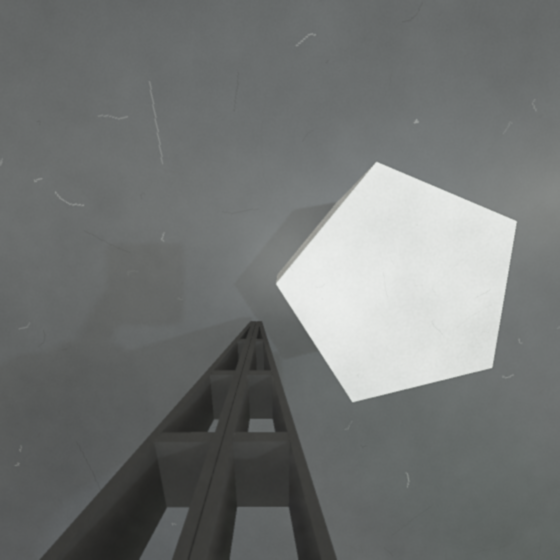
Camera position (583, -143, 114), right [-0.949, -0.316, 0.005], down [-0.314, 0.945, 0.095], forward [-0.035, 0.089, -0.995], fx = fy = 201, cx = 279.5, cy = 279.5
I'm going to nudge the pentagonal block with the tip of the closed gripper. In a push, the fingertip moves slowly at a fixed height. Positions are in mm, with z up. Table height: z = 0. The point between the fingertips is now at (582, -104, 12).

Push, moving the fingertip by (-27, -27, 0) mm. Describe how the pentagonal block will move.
It slides along with almost no turn.

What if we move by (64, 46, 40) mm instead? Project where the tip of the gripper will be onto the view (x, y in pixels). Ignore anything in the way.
(18, 445)
